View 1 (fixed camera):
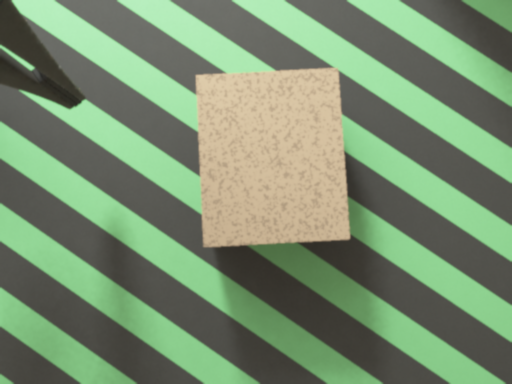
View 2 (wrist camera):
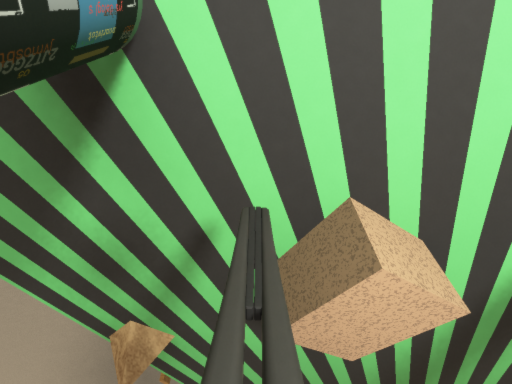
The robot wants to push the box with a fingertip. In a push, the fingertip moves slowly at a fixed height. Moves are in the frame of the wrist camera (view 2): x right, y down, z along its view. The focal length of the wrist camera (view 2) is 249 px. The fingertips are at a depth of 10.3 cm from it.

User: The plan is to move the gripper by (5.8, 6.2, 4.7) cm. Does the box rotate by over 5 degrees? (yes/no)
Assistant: no

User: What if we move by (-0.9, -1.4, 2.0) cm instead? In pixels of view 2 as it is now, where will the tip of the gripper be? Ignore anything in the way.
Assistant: (237, 181)

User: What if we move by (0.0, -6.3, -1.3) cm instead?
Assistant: (255, 41)

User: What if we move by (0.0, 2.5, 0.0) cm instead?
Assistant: (255, 272)

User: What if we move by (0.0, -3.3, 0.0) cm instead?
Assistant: (255, 134)

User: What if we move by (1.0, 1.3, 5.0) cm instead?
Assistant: (271, 226)

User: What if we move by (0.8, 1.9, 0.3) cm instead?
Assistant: (273, 257)
